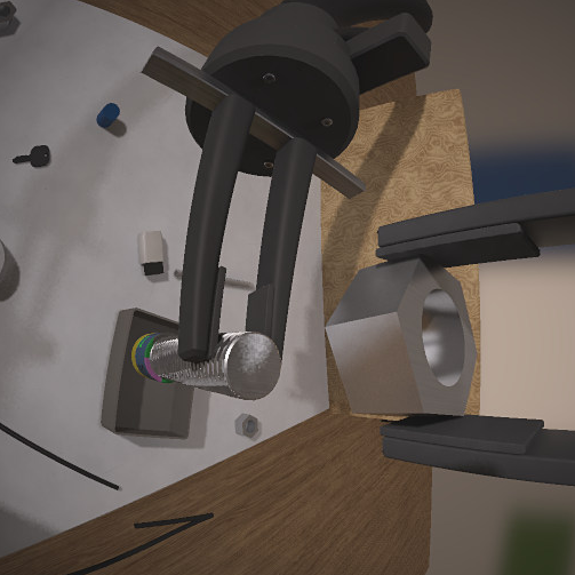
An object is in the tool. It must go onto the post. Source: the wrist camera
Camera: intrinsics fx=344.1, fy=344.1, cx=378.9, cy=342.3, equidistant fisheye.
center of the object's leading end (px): (380, 346)
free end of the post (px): (255, 366)
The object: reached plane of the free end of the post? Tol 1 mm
no
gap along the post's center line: 34 mm
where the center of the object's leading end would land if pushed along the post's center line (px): (289, 346)
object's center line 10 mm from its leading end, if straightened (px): (417, 346)
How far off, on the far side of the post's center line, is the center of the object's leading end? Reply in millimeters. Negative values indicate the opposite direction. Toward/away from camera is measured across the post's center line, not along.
12
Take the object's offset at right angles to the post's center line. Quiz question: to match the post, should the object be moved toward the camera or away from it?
Toward it
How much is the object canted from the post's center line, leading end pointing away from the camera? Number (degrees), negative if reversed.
-0.4
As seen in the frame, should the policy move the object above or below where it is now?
Below
